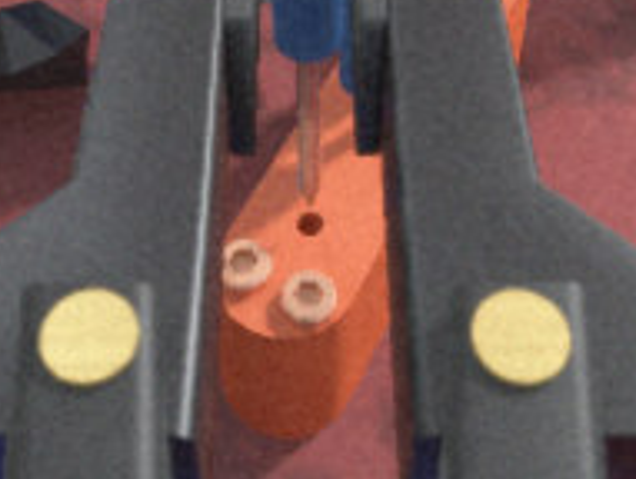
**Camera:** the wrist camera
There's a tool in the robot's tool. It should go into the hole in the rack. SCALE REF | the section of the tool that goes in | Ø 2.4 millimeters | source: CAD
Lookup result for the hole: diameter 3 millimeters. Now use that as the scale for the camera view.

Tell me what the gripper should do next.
It's lined up and straight, so push it straight in.
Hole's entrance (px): (309, 223)
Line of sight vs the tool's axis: 33°
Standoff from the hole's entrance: 3 mm
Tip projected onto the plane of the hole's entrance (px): (309, 223)
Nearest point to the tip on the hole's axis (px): (309, 206)
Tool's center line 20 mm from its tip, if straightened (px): (310, 91)
